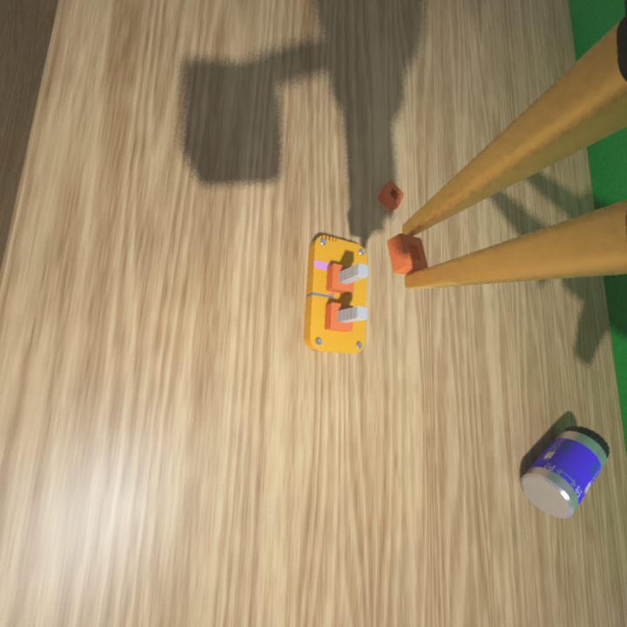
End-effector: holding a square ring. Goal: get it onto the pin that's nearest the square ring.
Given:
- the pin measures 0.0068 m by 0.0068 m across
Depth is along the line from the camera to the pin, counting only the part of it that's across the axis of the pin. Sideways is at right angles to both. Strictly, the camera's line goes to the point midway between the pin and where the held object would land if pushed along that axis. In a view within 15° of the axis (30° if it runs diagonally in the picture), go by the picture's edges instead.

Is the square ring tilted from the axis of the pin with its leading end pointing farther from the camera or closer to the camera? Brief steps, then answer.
If it were straight, the square ring would be seen about 48° from end-on
It's seen about 57° from end-on
Its back end leans 57 - 48 = 9° farther from the camera, so its leading end points closer to the camera
=> closer
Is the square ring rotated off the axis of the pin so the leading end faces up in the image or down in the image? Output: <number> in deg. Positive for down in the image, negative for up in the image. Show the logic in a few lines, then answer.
Leading end at (400, 258)
10 mm back along its center line: (418, 250)
If it were straight, that would be at (417, 252)
The difference has a component of 1.5 px up in the image
At about 2.22 px/mm, that's 1.5 / 2.22 = 0.7 mm
Its back end leans asin(0.7 / 10) = 4° that way, so its leading end points down in the image
=> 4
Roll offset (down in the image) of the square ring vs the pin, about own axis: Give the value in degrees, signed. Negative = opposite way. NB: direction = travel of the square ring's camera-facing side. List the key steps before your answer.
Across its leading end, its midline runs from (397, 242) to (404, 274)
Matched to the pin, that would run from (399, 243) to (402, 274)
So it's rolled about 9° down in the image
=> 9
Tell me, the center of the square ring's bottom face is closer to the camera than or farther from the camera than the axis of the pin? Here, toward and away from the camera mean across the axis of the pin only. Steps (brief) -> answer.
Leading end at (400, 258), pin at (363, 269)
Gap along the axis ≈ 32.1 mm
Pushed straight on, it lands at (360, 274)
Its miss has a component of 4.3 px closer to the camera
Scale that way ≈ 1.35 px/mm
Offset = 4.3 / 1.35 = 3.2 mm
=> closer
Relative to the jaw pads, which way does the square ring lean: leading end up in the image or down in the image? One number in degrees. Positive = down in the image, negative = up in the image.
12
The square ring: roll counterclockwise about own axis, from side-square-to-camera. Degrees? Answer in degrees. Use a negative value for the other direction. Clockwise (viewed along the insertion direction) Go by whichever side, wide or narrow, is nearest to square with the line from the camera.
-22
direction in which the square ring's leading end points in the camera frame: [-0.56, 0.25, 0.79]
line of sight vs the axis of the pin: 41 degrees
